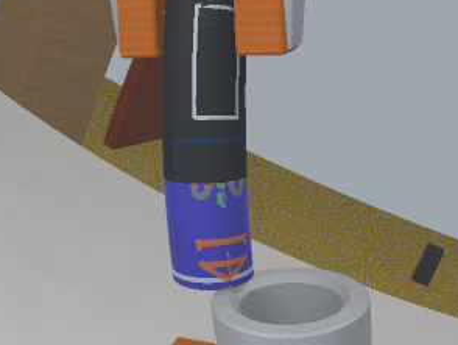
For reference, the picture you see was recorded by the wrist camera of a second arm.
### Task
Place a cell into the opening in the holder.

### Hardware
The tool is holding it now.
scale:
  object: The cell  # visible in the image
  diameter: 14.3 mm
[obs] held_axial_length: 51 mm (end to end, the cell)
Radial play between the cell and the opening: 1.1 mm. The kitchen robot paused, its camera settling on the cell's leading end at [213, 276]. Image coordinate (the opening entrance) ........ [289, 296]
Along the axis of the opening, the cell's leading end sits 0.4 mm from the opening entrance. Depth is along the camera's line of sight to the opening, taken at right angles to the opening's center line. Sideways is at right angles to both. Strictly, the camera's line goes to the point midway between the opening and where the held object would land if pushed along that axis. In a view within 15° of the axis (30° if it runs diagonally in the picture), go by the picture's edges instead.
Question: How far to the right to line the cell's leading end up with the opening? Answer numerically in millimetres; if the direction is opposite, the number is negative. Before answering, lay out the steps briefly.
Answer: Tip at [213, 276], opening at [289, 296]
Gap along the axis ≈ 0.4 mm
Pushed straight in, it lands at [213, 278]
Its miss has a component of 73.7 px to the left
Scale that way ≈ 5.96 px/mm
Offset = 73.7 / 5.96 = 12.4 mm
Answer: 12.4

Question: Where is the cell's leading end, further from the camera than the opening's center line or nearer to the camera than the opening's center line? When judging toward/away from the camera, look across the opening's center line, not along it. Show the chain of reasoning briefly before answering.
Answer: Tip at [213, 276], opening at [289, 296]
Gap along the axis ≈ 0.4 mm
Pushed straight in, it lands at [213, 278]
Its miss has a component of 21.5 px further from the camera
Scale that way ≈ 2.45 px/mm
Offset = 21.5 / 2.45 = 8.8 mm
Answer: Further

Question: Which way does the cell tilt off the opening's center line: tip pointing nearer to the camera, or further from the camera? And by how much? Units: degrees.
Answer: Nearer, 2°
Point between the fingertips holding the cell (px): [205, 53]
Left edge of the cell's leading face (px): [173, 277]
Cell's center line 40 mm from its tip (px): [204, 40]
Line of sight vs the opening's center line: 64°
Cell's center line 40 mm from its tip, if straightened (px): [202, 39]
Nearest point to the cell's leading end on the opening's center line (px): [289, 293]
